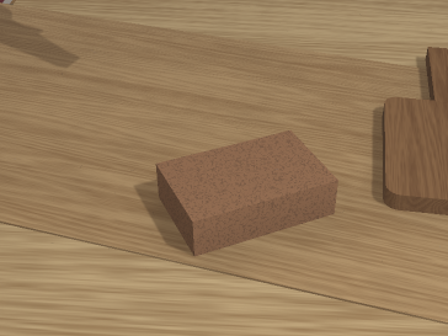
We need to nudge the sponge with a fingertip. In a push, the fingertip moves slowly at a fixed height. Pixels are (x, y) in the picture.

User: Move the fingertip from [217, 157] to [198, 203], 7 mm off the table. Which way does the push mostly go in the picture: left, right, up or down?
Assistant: down

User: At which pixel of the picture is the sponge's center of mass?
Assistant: [246, 188]

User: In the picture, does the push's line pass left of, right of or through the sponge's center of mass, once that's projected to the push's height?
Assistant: Left of it

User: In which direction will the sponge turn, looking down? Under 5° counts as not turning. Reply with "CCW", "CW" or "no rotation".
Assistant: CCW
